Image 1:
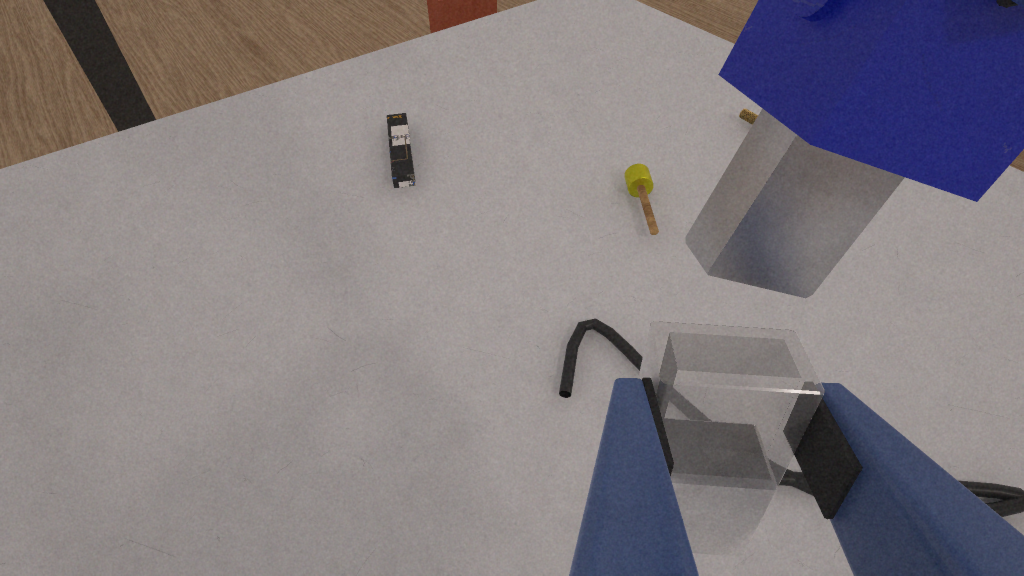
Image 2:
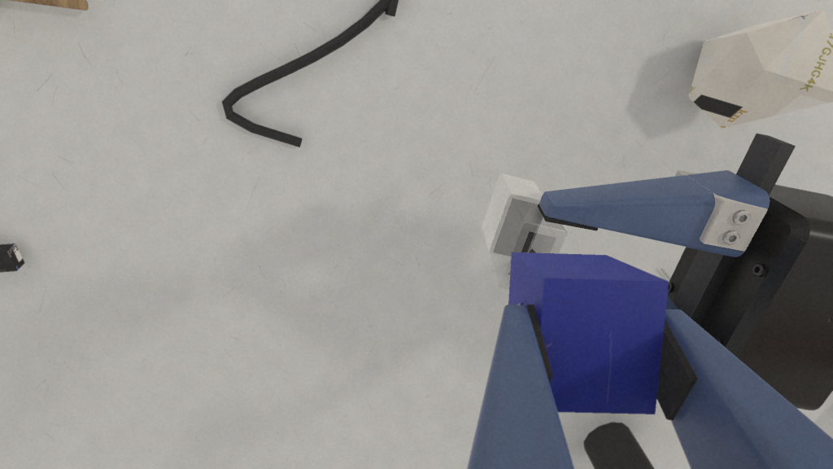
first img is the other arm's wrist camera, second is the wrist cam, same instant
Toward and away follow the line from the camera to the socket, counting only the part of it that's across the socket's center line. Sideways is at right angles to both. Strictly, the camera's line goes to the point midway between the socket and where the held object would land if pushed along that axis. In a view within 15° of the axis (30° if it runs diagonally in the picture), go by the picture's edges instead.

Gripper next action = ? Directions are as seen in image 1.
Swing the gripped fitting's tail end 14.8° left and 10.8° closer to the camera, pivoting on its leading end. Twist it 12.2° clockwise, as seen from its tail end. Shift the gripped fitting 2.6 mm right and 2.6 mm closer to the camera. Then push it straight in.

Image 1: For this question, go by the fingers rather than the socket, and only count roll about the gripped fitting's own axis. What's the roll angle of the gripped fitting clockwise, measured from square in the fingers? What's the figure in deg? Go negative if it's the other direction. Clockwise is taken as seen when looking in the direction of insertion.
-0.1
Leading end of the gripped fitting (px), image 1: (745, 270)
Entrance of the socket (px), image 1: (732, 354)
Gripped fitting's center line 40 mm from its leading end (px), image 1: (896, 51)
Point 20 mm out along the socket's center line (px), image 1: (762, 269)
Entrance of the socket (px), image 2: (532, 260)
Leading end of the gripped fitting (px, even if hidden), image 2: (532, 284)
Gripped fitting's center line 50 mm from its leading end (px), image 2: (582, 330)
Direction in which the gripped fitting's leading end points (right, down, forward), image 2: [-0.02, -0.13, 0.99]
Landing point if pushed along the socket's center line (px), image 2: (522, 261)
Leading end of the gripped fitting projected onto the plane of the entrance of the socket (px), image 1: (722, 341)

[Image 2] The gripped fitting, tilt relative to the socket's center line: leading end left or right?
Left

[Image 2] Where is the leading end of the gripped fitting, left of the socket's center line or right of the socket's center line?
Left

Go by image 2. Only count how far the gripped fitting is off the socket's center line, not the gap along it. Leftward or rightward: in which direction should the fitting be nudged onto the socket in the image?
Rightward
